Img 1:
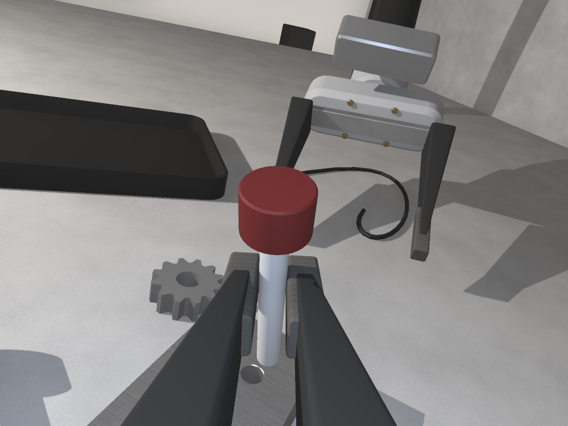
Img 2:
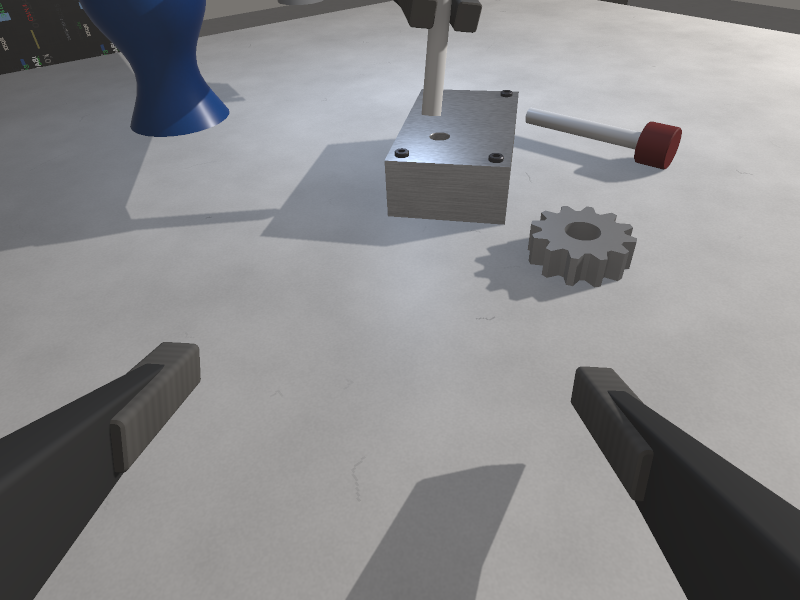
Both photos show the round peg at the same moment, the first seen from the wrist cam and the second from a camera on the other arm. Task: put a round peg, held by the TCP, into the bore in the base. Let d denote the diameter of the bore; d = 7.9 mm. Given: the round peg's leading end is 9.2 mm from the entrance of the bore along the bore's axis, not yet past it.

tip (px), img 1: [268, 355]
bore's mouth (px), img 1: [252, 374]
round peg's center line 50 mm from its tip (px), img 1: [274, 250]
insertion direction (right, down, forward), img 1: [-0.22, 0.87, 0.44]
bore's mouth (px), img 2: [439, 136]
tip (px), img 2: [431, 115]
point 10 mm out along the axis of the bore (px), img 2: [439, 111]
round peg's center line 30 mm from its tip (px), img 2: [438, 29]
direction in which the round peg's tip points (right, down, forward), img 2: [-0.07, 0.91, 0.40]
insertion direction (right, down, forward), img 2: [0.04, 0.78, 0.63]
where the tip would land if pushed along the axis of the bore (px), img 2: [431, 137]
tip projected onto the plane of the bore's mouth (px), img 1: [262, 375]
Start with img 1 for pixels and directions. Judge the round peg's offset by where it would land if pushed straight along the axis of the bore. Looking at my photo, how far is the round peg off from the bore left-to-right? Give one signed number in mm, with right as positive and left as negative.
+3.5 mm
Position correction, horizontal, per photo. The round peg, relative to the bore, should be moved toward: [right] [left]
Left
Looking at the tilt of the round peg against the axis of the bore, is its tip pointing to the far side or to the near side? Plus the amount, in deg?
far side, 15°
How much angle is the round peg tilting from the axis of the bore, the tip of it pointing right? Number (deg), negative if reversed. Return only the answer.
+7
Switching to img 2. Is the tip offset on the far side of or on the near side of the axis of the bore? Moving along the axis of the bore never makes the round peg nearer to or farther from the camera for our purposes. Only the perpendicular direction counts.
near side
